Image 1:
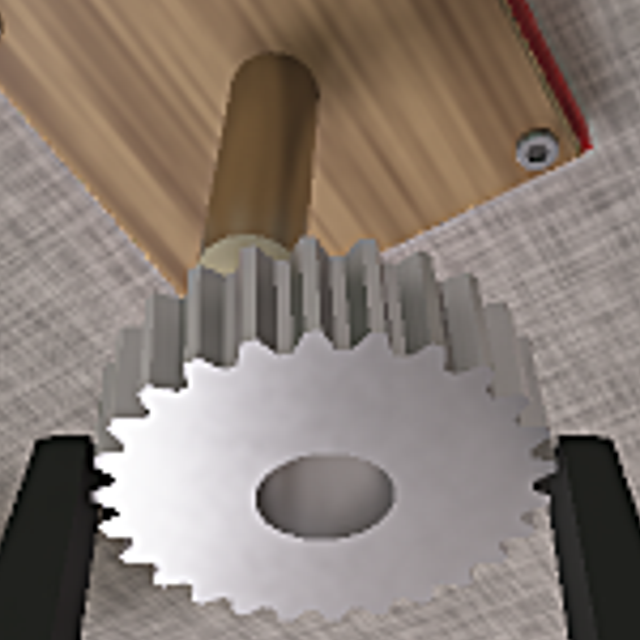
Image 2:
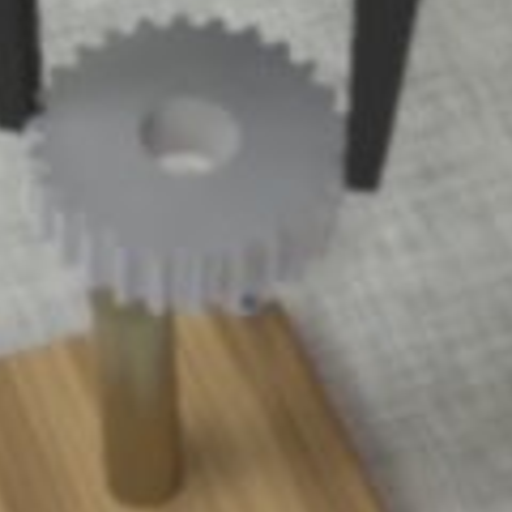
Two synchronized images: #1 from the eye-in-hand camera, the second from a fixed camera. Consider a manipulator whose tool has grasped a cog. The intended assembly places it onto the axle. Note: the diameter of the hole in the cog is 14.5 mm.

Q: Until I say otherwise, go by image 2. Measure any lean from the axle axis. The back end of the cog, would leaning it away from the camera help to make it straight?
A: Yes
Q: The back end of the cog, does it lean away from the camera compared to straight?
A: No
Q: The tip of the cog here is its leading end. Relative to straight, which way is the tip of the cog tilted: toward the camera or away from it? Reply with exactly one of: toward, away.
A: away
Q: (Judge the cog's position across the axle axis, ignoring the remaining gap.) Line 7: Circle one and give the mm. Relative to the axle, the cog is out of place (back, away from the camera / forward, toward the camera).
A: Forward, toward the camera, 2.2 mm
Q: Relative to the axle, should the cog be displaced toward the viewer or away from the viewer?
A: Away from the viewer
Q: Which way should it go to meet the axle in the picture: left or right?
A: Left
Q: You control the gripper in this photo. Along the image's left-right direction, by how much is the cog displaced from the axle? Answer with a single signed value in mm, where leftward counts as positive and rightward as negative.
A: -9.4 mm
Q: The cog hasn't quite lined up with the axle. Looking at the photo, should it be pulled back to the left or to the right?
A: It should be pulled back to the left.
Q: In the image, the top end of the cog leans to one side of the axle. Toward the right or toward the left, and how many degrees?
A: Toward the right, 3°
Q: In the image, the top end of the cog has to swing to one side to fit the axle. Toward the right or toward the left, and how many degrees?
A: Toward the left, 3°
